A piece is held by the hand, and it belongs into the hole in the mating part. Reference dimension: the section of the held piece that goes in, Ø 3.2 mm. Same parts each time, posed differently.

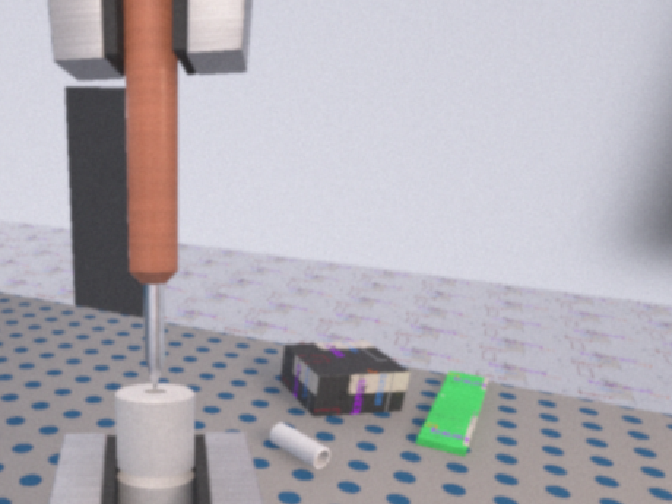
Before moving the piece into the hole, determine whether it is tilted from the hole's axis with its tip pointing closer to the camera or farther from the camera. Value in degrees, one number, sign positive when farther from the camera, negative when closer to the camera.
0

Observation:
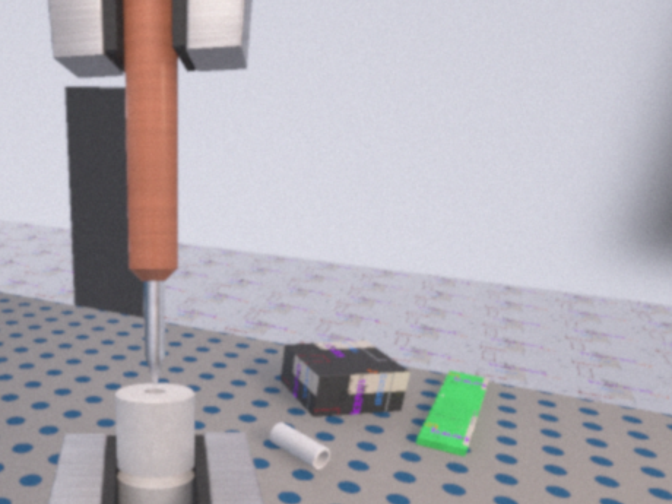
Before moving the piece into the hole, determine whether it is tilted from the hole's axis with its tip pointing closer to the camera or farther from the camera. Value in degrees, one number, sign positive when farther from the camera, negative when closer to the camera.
0

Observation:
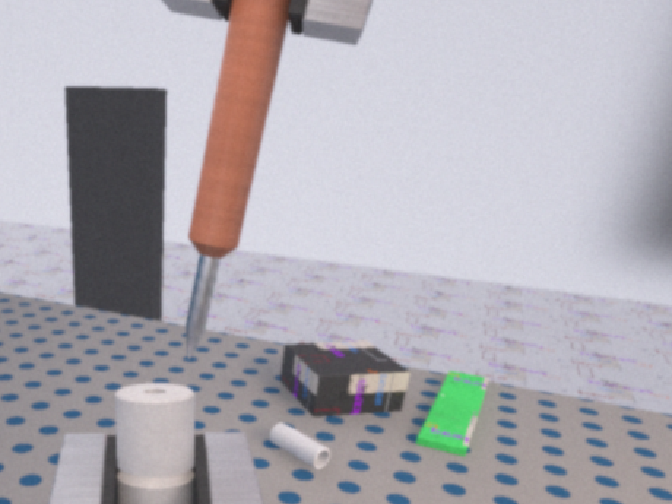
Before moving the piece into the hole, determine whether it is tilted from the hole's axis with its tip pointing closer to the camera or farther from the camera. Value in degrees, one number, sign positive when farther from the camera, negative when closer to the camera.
+9

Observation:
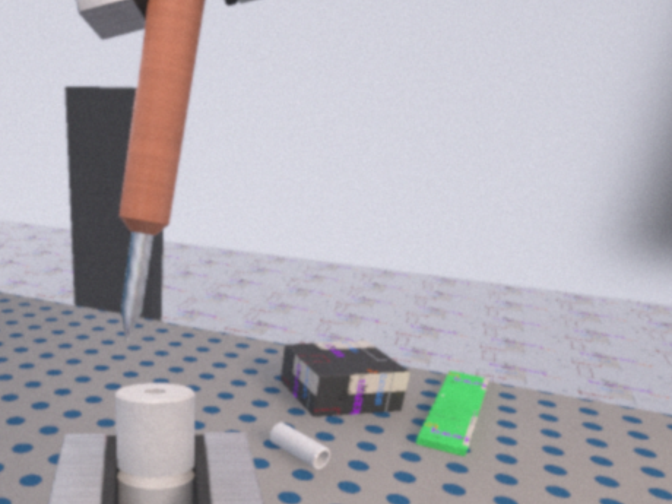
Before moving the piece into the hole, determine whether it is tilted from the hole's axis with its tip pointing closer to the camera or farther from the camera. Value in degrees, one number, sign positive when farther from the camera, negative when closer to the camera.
+3

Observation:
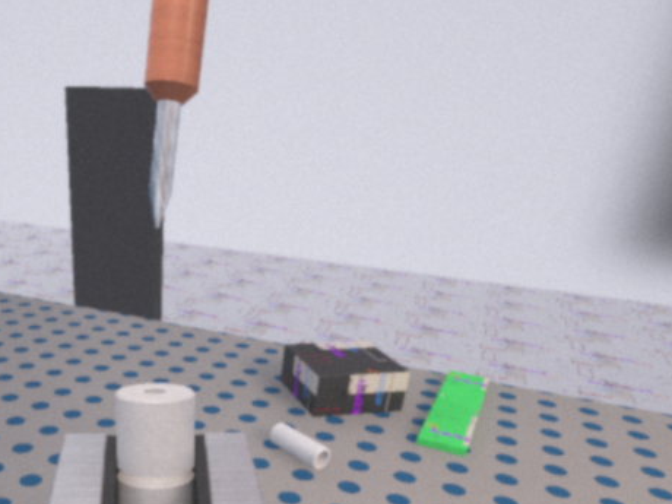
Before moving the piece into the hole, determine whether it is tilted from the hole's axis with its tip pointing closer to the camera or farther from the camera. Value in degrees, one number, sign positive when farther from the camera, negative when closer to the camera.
-1

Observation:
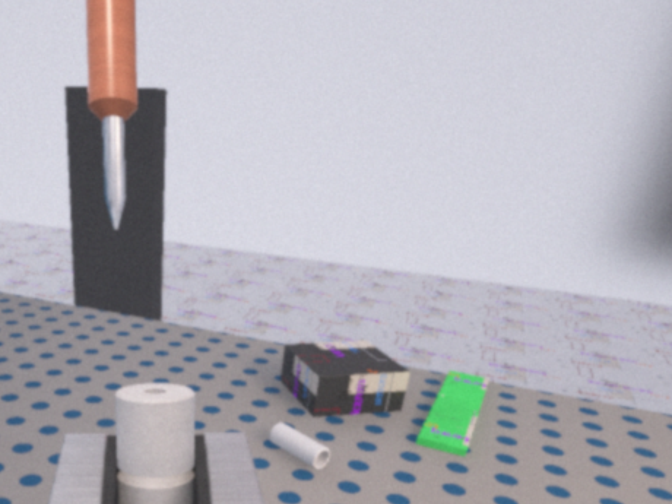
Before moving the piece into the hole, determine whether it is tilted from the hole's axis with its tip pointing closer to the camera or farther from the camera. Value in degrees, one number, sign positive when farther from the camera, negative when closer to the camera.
-9

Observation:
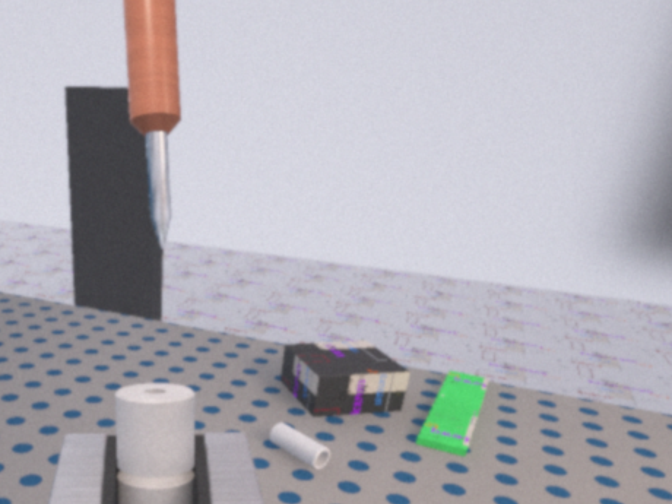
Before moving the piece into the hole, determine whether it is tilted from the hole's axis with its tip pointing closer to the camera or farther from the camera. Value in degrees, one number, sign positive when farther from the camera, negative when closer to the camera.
-6

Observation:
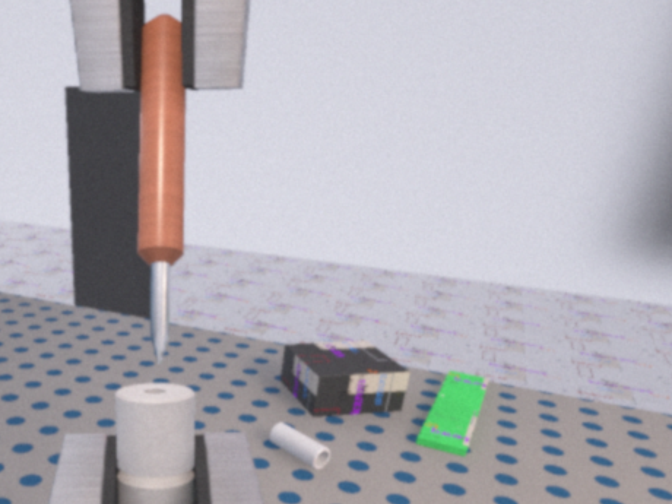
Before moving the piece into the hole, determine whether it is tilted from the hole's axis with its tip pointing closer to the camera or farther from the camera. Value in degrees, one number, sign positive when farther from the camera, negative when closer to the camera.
-18
